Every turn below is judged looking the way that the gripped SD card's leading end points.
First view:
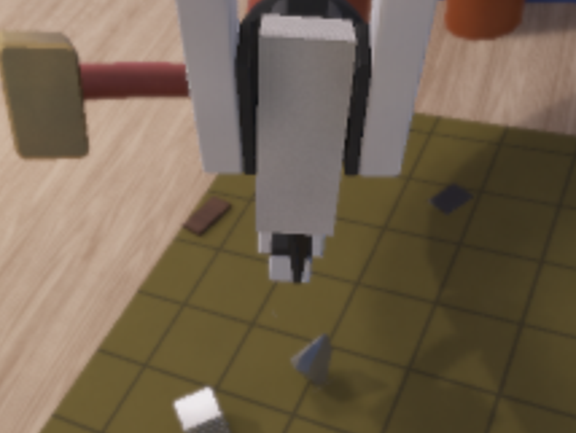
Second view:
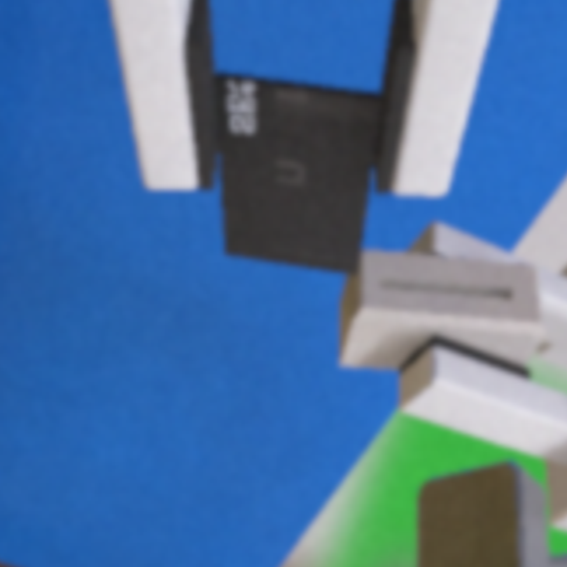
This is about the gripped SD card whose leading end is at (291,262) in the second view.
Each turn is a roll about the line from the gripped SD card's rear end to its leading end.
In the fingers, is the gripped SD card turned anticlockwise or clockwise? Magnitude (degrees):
10.3° clockwise
